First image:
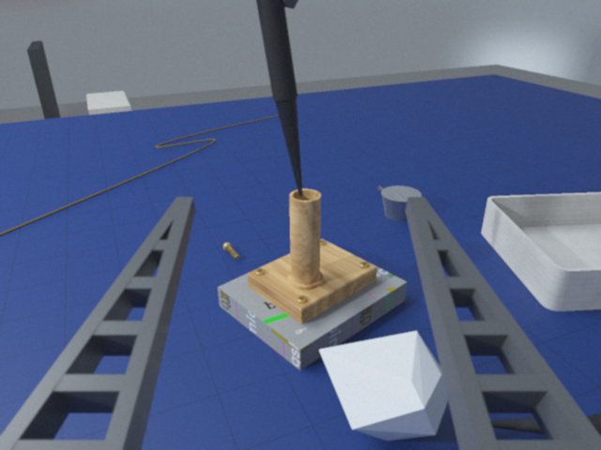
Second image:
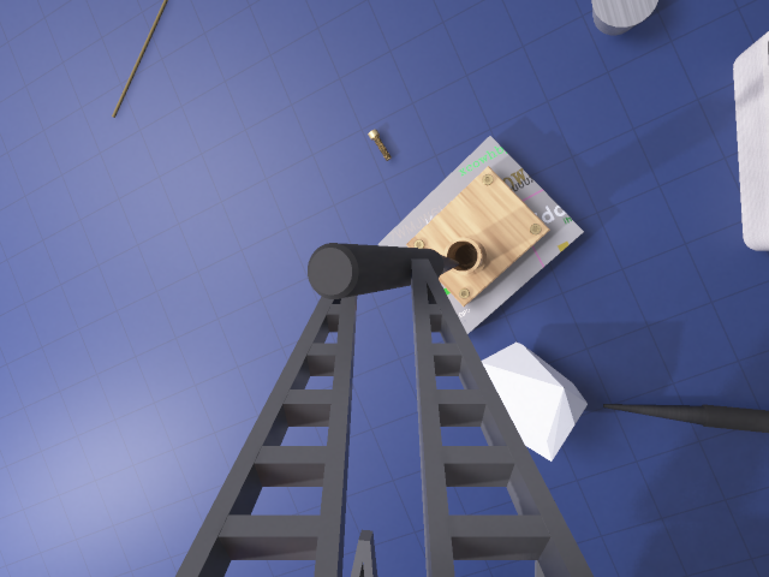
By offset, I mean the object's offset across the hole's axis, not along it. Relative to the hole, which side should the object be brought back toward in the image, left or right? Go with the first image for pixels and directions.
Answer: Right
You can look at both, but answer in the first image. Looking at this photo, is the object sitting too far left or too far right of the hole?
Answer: It's sitting too far left.
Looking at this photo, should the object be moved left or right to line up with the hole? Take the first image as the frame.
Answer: It should be moved right.
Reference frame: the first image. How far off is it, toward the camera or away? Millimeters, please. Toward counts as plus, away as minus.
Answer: +3 mm
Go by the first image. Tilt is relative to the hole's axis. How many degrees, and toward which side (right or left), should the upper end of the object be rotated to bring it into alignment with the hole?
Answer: 8° to the right
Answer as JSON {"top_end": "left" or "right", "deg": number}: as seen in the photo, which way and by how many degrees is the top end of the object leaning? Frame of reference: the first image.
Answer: {"top_end": "left", "deg": 8}
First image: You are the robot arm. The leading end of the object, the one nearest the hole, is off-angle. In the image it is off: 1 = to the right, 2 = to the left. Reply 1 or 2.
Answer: 1
